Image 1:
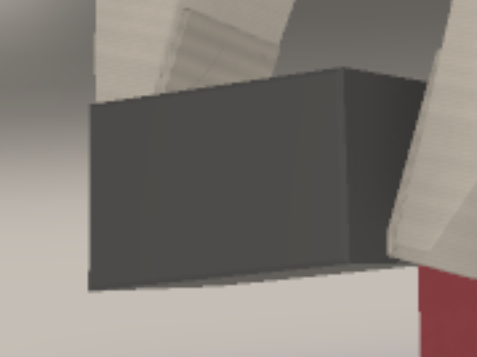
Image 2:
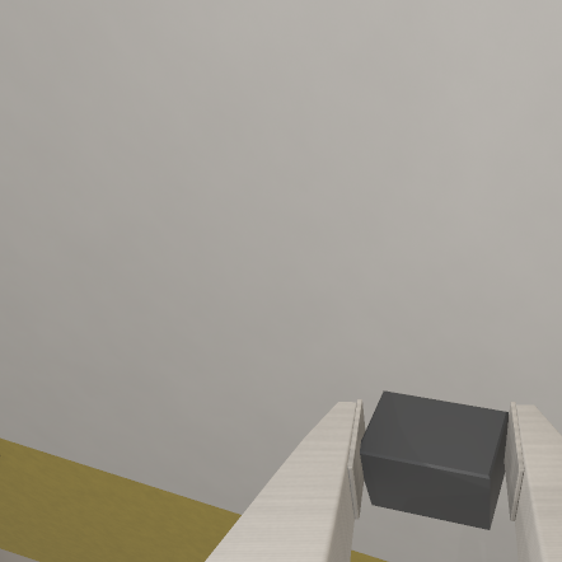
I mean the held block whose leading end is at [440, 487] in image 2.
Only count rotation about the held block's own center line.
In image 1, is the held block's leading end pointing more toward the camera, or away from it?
toward

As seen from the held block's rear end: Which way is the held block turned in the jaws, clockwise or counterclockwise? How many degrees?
16° clockwise
